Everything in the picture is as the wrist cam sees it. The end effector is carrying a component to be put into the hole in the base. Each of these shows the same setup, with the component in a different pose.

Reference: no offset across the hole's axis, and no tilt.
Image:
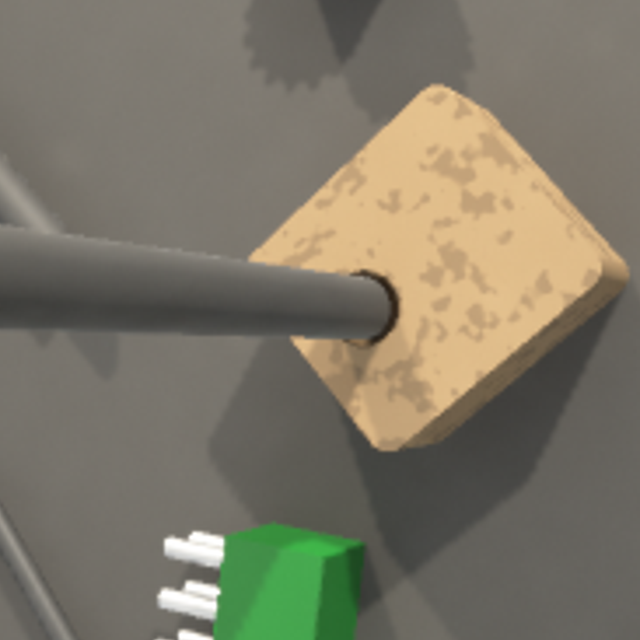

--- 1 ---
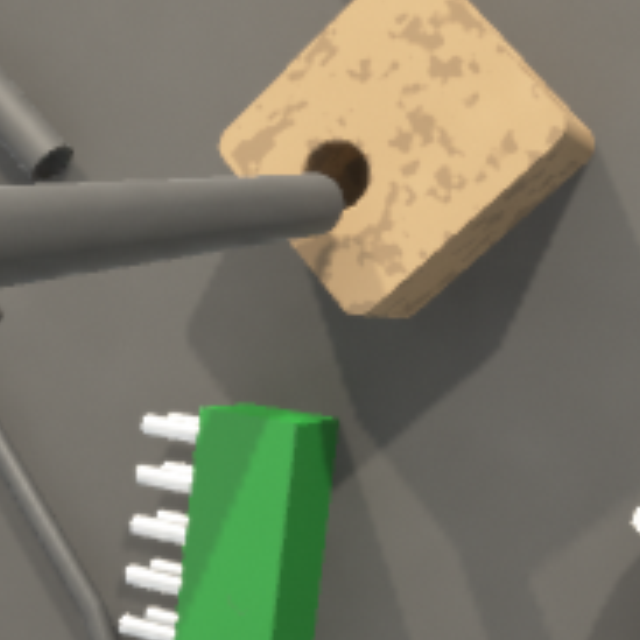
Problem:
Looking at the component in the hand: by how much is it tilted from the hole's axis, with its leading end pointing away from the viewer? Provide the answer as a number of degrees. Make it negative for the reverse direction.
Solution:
5
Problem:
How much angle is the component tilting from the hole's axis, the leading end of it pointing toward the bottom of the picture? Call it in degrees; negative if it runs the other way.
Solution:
-6
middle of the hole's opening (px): (334, 176)

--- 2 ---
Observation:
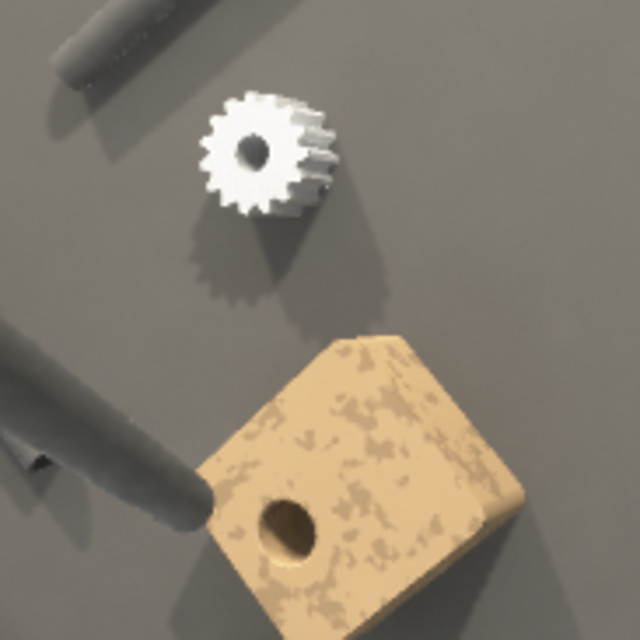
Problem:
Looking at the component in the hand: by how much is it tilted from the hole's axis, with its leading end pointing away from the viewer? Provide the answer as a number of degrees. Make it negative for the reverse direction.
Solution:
23
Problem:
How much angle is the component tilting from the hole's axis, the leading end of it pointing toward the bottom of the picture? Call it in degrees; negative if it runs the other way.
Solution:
12
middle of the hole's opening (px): (285, 532)

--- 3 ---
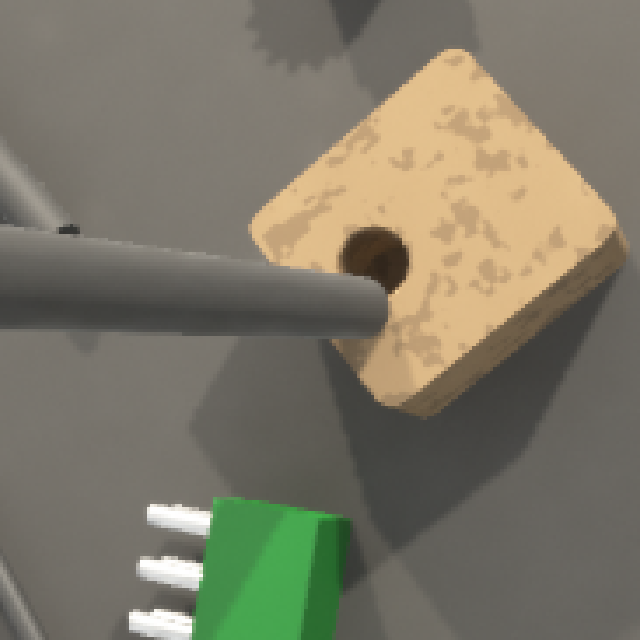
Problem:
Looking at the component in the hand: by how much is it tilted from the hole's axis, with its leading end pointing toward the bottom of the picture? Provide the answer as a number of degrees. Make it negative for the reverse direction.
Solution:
-7
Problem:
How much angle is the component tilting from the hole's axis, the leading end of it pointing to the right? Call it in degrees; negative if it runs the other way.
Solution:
5
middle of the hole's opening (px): (372, 264)

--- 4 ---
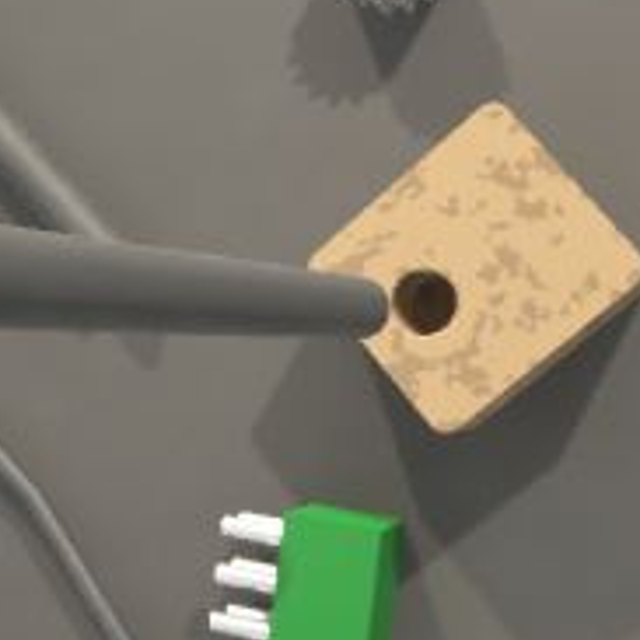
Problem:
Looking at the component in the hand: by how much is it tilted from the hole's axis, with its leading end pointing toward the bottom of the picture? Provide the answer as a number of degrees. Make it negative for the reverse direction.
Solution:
-1
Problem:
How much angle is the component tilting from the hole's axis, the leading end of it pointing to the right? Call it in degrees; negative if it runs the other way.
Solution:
7
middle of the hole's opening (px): (423, 303)

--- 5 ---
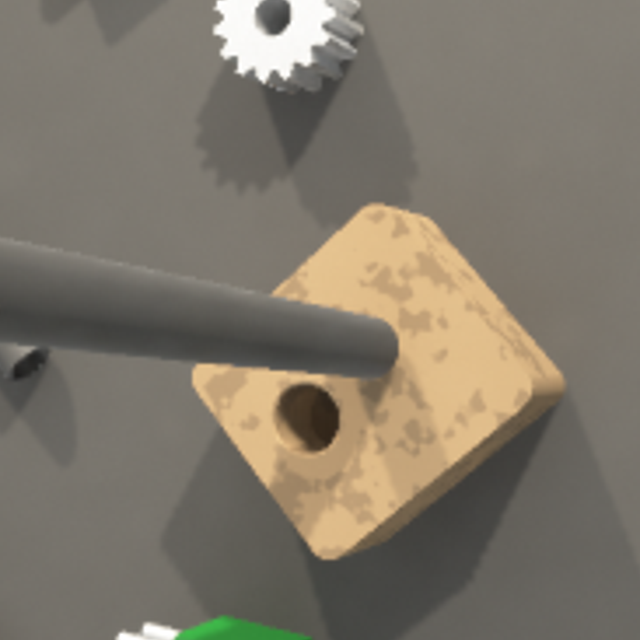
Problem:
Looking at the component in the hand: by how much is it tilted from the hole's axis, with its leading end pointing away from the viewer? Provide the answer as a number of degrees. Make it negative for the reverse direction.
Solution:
0
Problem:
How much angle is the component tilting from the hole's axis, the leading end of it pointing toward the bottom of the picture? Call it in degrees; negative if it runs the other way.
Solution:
3
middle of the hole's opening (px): (305, 419)

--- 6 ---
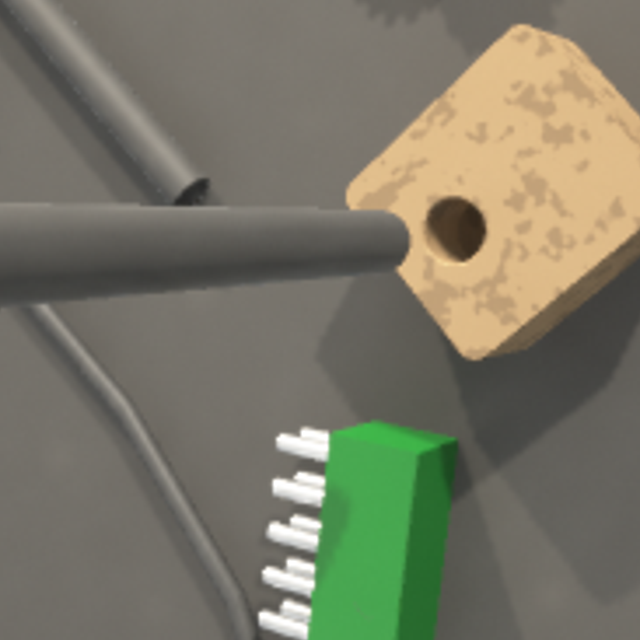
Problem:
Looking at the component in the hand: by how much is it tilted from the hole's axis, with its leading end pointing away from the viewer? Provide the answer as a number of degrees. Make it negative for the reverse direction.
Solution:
4
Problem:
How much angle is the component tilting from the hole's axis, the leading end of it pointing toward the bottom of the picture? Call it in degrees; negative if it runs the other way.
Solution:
0
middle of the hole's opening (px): (453, 231)
